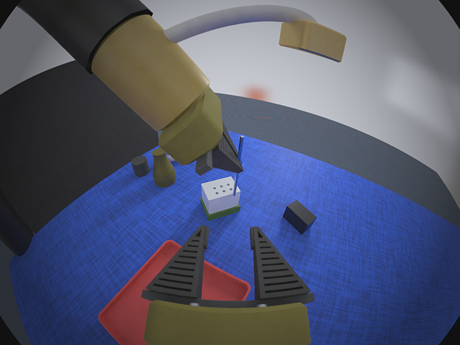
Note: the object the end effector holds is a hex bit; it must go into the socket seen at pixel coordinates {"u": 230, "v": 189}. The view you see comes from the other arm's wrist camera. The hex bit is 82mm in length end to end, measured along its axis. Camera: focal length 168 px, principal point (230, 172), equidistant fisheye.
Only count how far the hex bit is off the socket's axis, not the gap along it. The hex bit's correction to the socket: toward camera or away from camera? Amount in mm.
Away from camera, 9.8 mm.
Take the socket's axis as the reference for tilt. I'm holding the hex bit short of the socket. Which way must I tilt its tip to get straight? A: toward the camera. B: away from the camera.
B
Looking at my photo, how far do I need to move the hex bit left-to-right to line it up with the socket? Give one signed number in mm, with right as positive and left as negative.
-4.8 mm
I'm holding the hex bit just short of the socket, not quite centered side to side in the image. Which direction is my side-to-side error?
Rightward.
